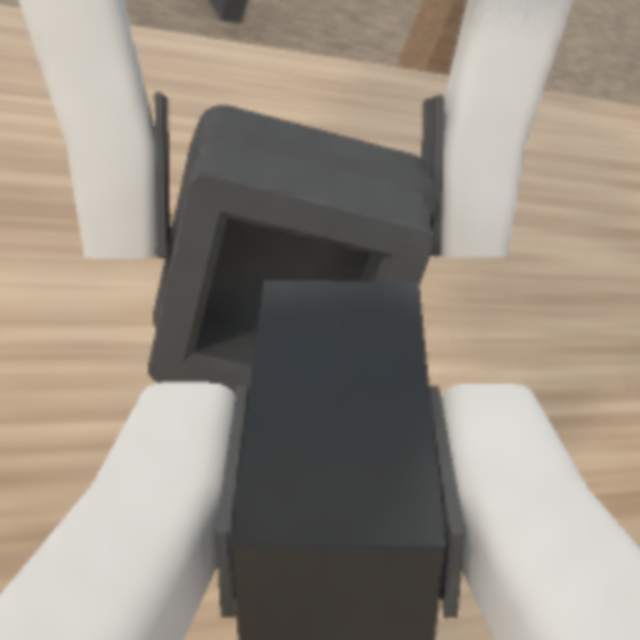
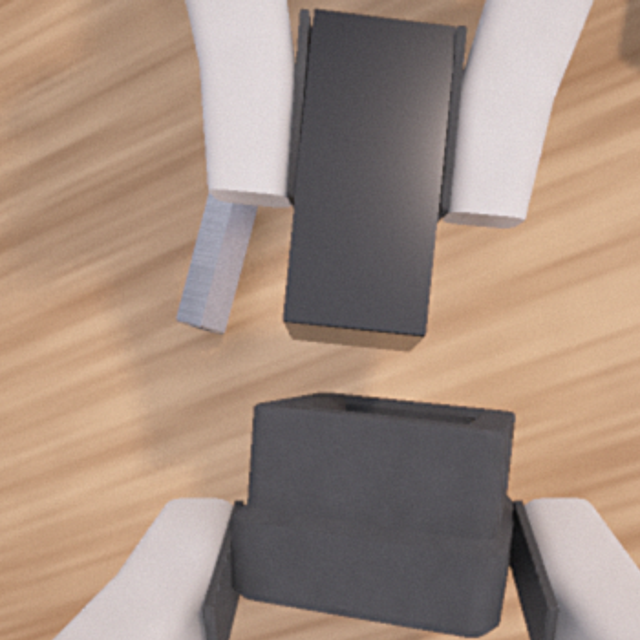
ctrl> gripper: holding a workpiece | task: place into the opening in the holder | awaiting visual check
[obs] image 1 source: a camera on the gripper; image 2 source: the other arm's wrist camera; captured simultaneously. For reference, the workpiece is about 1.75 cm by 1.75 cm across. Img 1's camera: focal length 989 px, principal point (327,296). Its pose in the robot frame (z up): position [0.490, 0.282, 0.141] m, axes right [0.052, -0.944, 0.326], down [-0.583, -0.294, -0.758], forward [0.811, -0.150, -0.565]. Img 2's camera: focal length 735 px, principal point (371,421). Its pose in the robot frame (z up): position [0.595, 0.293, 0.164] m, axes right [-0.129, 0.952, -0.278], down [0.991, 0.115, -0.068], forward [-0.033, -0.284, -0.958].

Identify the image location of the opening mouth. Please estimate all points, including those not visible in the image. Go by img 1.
(285,309)

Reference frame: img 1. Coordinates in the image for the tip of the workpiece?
(341,341)

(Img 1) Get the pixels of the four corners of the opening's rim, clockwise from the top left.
(226,221), (383,260), (340,391), (193,356)

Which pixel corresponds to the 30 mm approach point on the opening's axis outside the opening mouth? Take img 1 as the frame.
(273,453)

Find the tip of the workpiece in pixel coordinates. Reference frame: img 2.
(352,338)

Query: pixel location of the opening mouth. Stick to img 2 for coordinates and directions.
(397,408)

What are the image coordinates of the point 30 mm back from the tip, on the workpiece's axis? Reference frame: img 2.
(375,115)

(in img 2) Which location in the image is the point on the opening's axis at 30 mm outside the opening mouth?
(418,179)

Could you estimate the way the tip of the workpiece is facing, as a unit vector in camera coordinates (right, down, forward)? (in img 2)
[-0.10, 0.99, -0.02]

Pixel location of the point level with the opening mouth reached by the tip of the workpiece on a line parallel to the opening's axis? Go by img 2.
(347,404)

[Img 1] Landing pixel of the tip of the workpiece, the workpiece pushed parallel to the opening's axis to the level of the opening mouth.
(340,306)

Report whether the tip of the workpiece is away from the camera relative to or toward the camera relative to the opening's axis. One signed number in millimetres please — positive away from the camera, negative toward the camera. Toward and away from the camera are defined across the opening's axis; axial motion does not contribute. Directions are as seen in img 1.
-1

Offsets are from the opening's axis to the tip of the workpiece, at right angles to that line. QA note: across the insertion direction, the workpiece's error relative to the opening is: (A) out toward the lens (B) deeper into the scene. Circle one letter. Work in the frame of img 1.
A

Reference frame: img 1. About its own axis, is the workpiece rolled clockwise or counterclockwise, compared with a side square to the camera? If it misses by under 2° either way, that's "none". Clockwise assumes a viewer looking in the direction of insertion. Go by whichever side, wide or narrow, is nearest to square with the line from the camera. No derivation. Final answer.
none

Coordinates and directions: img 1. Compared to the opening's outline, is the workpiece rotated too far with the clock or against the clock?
against

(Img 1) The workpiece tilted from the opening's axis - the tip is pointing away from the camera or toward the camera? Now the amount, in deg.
toward, 7.5°

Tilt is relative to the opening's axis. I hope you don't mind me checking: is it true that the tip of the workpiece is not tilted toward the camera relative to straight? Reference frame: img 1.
No

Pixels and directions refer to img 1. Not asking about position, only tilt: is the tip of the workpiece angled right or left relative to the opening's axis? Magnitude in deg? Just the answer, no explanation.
right, 0.8°

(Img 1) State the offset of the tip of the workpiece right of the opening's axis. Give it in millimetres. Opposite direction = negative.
7

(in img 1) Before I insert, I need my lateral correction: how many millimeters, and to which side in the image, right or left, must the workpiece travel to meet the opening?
7 mm, left

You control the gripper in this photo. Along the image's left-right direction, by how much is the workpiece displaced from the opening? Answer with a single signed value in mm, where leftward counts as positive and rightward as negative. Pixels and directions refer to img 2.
+7 mm

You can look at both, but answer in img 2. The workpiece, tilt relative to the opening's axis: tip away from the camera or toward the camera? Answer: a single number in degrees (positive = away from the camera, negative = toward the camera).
-7.5

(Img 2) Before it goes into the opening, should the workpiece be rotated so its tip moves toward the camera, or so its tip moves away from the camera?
It should be rotated so its tip moves away from the camera.
